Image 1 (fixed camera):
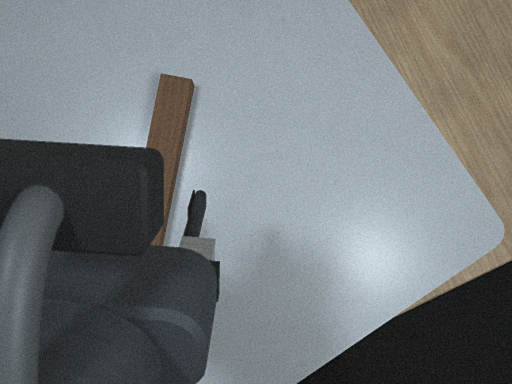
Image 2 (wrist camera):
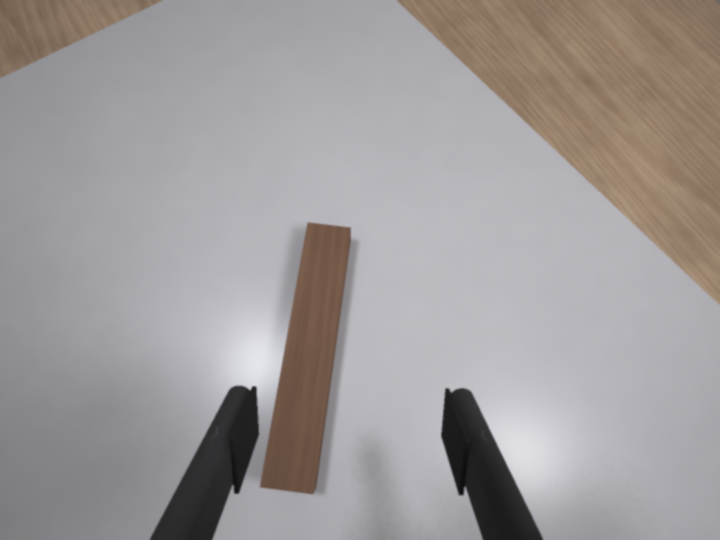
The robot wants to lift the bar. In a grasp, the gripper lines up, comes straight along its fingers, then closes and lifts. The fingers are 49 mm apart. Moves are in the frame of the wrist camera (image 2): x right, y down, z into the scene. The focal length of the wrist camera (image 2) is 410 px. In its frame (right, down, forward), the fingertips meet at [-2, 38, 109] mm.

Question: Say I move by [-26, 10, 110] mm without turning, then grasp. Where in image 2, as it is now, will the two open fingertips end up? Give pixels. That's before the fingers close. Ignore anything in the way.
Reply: [261, 358] and [353, 359]

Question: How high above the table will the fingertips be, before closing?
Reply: 29 mm

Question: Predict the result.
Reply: The fingers miss it, and close on air.
